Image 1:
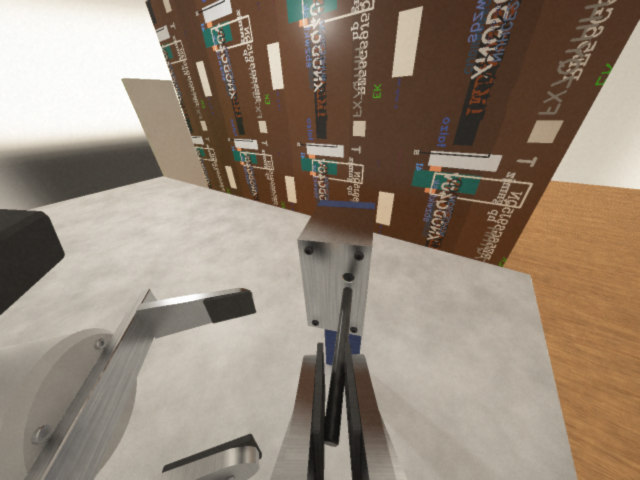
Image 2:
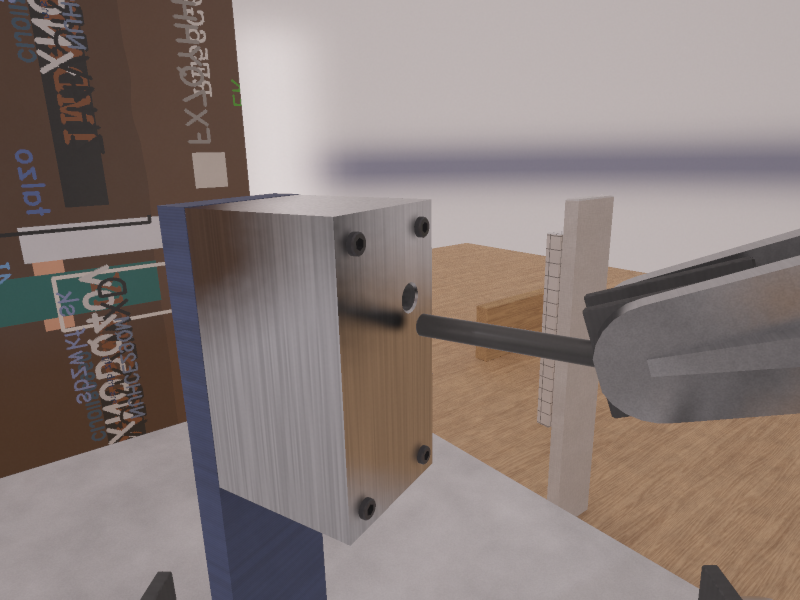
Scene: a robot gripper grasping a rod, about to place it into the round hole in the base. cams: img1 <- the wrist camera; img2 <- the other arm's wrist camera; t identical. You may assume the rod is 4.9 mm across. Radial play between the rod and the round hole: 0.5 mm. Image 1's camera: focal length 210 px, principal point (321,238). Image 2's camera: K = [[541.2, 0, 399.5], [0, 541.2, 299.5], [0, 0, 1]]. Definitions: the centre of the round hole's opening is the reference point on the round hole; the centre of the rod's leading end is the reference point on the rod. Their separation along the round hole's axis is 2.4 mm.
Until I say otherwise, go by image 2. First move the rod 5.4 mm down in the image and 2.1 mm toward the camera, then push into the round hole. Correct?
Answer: No. That move goes the wrong way. Tilt the rod's back end 2.6 deg toward the camera, pivoting on its tip. Shift the rod 5.4 mm up in the image and 2.1 mm toward the camera. Then guide it straight in.
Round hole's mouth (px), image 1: (348,278)
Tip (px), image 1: (347,289)
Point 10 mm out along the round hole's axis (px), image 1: (345,292)
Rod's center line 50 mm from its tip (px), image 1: (334,409)
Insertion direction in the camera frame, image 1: [0.23, -0.53, 0.81]
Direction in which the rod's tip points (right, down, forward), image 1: [0.19, -0.55, 0.81]
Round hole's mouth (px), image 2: (410,297)
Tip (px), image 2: (420,324)
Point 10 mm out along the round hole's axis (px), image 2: (451,303)
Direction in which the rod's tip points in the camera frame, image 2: [-0.87, -0.13, 0.48]
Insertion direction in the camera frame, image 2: [-0.85, -0.13, 0.51]
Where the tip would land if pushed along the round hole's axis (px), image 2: (410,322)
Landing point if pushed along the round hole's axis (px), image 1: (348,286)
